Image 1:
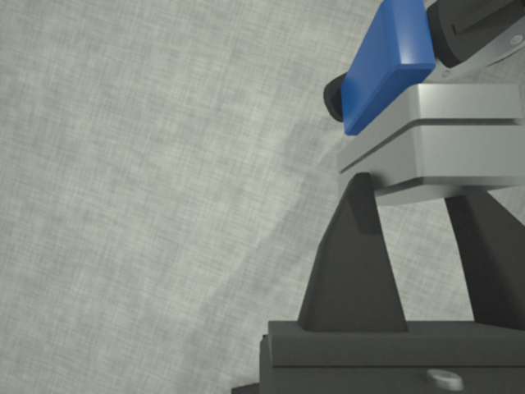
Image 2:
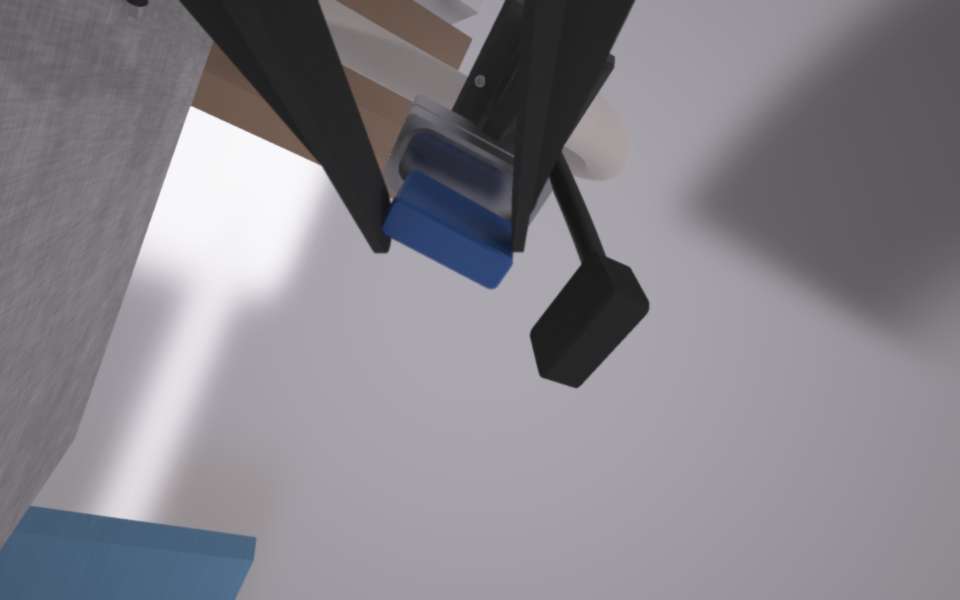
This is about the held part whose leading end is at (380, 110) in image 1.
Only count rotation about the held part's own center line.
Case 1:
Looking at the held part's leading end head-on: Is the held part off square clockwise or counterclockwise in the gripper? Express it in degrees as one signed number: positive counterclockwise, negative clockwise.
30
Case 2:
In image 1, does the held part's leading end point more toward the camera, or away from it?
toward
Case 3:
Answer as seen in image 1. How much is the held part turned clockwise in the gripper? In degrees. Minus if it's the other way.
-30
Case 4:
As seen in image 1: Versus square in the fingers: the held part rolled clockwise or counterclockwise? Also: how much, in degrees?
30° counterclockwise
